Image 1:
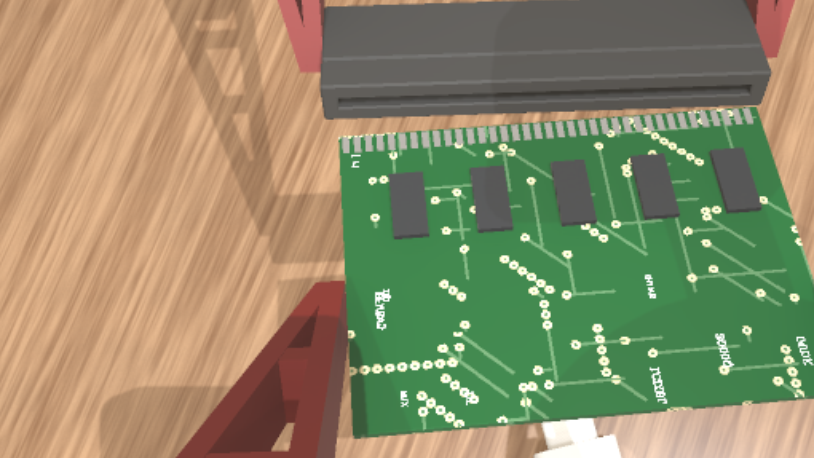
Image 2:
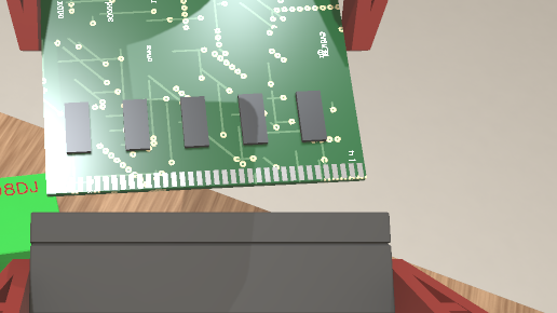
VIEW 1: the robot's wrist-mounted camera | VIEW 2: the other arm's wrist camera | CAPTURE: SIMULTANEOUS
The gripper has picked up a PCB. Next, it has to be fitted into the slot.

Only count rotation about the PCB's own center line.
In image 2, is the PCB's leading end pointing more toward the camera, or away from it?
Toward
